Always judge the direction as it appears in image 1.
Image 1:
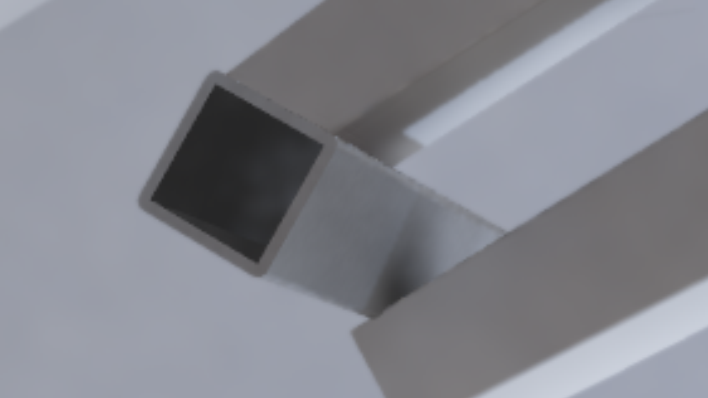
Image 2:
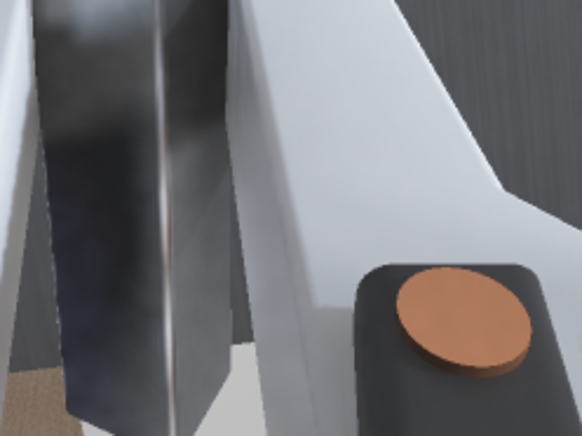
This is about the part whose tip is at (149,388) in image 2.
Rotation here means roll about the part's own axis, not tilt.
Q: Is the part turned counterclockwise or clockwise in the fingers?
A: counterclockwise
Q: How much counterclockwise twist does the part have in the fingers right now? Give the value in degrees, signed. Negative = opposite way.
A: 29.5
